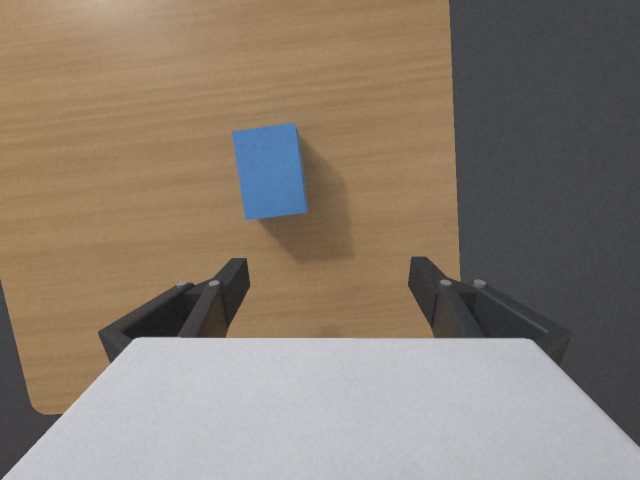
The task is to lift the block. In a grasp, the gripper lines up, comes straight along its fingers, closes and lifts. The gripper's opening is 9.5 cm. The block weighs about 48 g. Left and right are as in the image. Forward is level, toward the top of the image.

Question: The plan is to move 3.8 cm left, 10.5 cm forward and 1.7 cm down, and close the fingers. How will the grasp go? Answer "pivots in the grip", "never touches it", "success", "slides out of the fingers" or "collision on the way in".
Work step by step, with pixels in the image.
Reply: Open fingertips: [190, 99] and [344, 95]
Their height above the table: 2.1 cm
Way in: clear.
Between the pads: nothing. They close 0.5 cm to the side of it.
Answer: never touches it
